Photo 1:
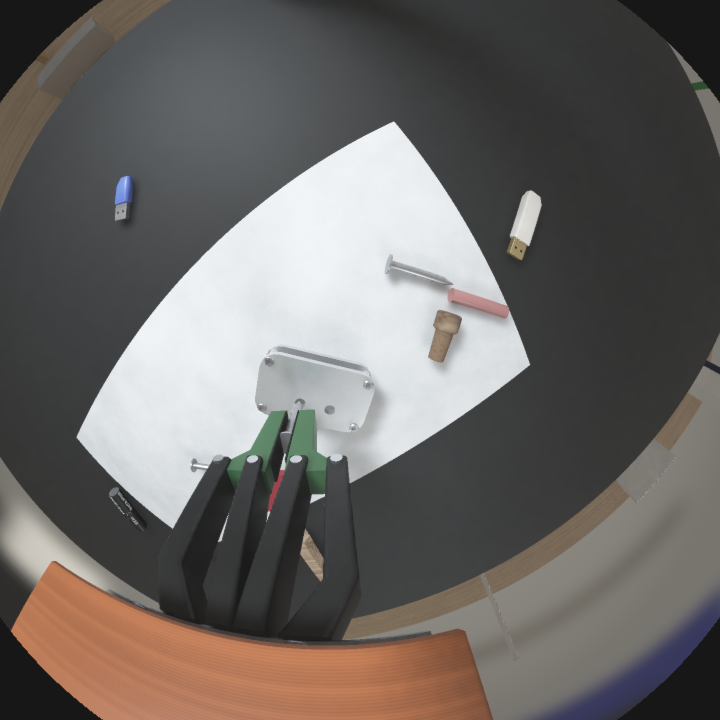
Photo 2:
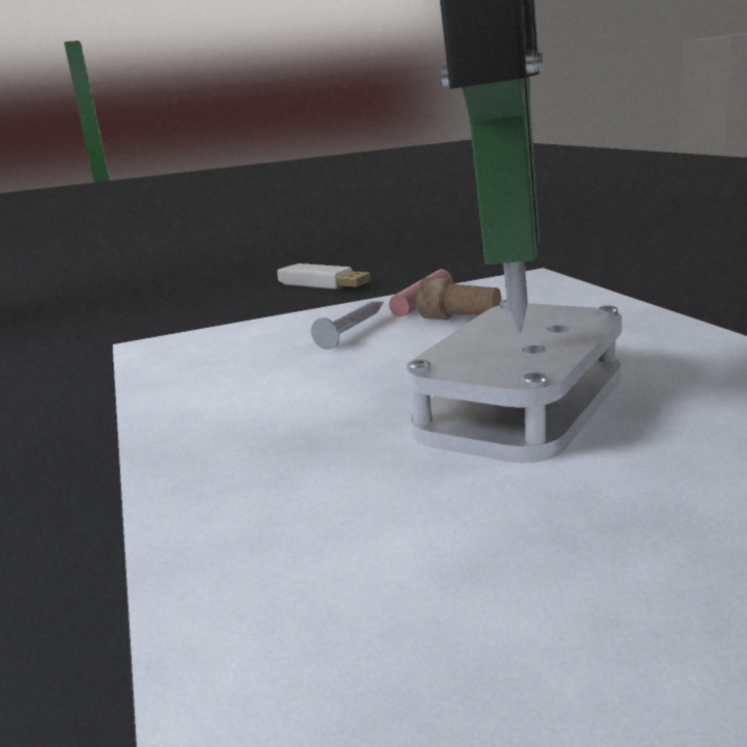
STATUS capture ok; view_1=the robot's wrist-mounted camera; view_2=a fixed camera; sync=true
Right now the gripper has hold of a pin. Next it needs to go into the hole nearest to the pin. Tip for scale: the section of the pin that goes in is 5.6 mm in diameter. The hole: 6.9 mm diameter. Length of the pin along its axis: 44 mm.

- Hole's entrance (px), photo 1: (300, 403)
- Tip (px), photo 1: (299, 401)
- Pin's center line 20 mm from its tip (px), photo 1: (294, 418)
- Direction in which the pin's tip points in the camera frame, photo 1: [-0.07, -0.31, 0.95]
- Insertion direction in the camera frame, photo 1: [-0.09, -0.35, 0.93]
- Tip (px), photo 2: (520, 332)
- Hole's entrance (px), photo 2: (534, 349)
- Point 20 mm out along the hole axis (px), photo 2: (533, 278)
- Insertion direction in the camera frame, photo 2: [0.09, 0.94, 0.34]
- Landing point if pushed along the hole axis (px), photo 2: (520, 348)
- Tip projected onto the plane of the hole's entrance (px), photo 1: (300, 397)
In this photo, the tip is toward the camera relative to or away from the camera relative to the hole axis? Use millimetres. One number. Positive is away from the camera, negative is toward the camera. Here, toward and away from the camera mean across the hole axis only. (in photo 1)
-3.9
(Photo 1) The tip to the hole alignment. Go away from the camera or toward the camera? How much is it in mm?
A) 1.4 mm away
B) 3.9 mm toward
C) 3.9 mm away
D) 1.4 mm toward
C
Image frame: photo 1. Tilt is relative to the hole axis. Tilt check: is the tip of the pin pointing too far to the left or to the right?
right
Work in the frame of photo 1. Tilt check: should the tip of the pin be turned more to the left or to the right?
left
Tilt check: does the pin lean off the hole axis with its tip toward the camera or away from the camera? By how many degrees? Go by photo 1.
Away, 3°
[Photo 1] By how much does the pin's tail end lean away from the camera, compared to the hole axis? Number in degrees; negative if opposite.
-3
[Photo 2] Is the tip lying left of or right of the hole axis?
Left
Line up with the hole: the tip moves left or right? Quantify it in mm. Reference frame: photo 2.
Right, 3.8 mm
